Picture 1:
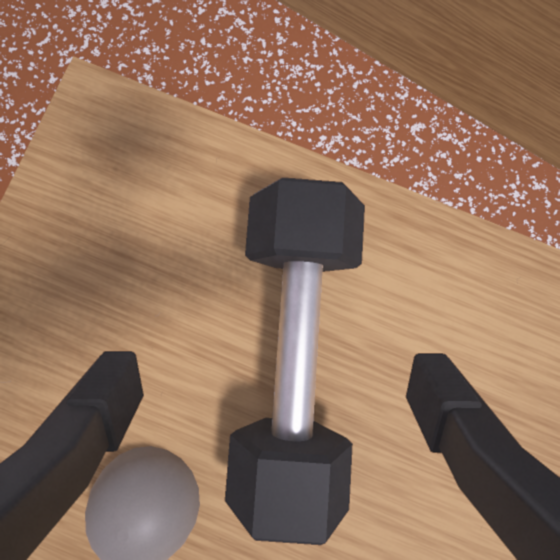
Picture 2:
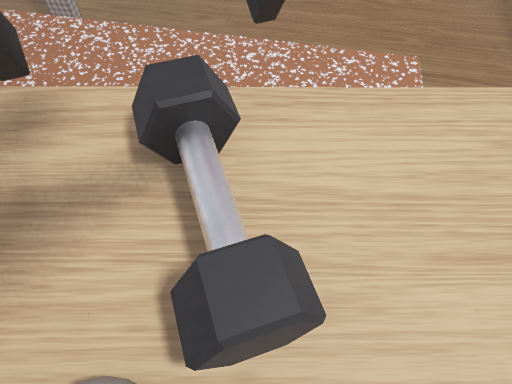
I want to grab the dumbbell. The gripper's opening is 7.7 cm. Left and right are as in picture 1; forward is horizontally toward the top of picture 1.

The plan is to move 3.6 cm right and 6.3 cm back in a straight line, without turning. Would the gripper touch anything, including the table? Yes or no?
No
